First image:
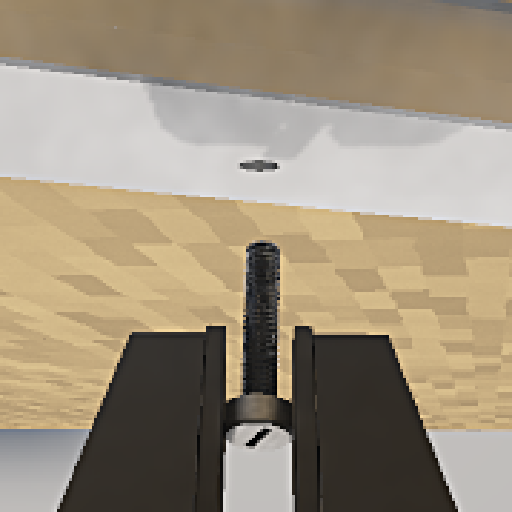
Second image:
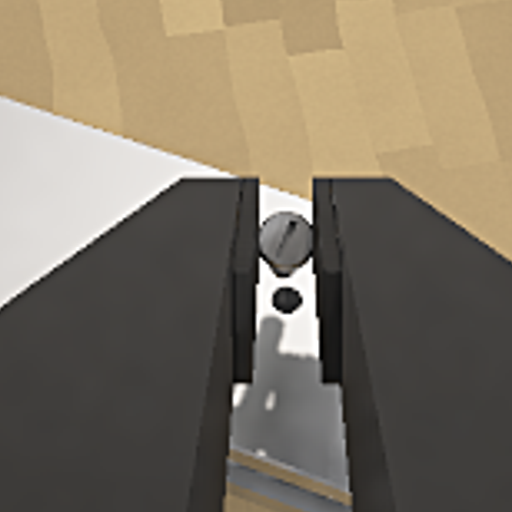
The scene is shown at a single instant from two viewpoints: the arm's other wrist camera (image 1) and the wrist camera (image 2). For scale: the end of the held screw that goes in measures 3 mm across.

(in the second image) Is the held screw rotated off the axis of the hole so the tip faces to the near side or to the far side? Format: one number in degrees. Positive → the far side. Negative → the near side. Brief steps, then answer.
Tip at (283, 265)
10 mm back along its center line: (285, 251)
If it were straight, that would be at (283, 217)
The difference has a component of 30.6 px to the near side
At about 8.46 px/mm, that's 30.6 / 8.46 = 3.6 mm
Its rear end leans asin(3.6 / 10) = 21° that way, so its tip points to the far side
Final answer: 21
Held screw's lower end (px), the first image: (263, 249)
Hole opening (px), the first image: (259, 165)
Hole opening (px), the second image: (286, 300)
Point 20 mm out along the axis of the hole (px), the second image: (287, 205)
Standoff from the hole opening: 7.3 mm
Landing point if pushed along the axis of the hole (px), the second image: (283, 297)
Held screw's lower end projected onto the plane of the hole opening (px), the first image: (263, 166)
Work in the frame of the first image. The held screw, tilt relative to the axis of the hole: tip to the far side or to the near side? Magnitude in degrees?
21° to the far side
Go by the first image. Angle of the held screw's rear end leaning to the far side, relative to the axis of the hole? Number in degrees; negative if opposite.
-21
